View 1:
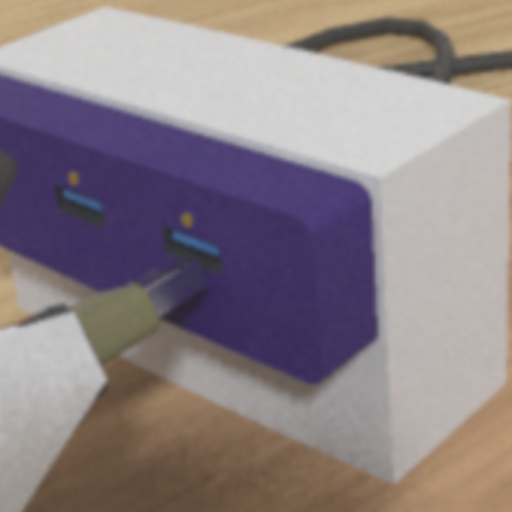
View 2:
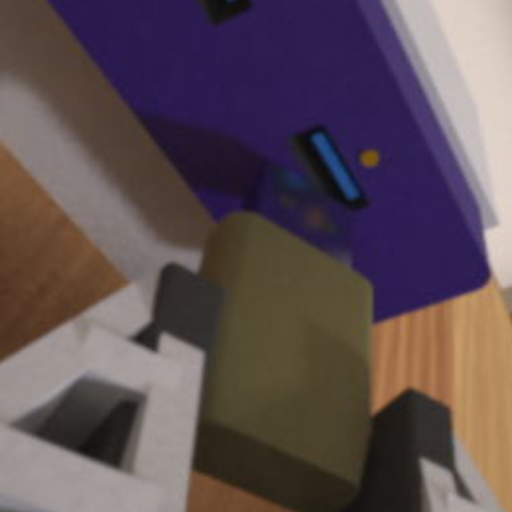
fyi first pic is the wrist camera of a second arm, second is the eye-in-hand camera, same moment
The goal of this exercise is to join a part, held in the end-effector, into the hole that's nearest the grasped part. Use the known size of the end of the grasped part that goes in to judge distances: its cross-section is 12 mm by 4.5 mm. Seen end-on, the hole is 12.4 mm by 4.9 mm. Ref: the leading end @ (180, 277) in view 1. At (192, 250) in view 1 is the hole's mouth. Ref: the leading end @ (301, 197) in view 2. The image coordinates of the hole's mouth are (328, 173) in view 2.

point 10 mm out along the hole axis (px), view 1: (144, 278)
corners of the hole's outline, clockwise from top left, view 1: (162, 225), (219, 247), (223, 276), (166, 253)
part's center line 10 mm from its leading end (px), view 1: (133, 306)
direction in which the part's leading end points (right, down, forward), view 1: [0.54, -0.41, 0.74]
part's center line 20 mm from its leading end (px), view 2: (284, 321)
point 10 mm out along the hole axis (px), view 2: (323, 226)
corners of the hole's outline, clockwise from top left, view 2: (283, 139), (322, 123), (371, 205), (334, 219)
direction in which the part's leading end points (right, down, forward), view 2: [0.02, -0.64, 0.77]
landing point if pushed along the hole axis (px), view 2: (303, 182)
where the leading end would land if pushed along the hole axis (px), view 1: (194, 269)
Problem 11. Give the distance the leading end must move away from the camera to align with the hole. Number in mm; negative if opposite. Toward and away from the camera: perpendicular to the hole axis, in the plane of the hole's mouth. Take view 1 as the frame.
-2.1
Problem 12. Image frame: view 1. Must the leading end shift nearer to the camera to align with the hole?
yes
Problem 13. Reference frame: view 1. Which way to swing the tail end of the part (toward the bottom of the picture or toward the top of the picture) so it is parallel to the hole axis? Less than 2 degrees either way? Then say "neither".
neither
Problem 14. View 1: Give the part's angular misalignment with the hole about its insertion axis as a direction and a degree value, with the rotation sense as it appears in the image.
anticlockwise 27 deg
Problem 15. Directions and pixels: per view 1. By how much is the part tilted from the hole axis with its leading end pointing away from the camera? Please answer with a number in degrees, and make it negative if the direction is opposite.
0
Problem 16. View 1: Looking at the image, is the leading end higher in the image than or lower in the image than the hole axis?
lower
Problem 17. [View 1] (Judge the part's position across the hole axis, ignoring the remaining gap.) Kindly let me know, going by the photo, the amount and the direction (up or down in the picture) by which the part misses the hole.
Down, 2.6 mm
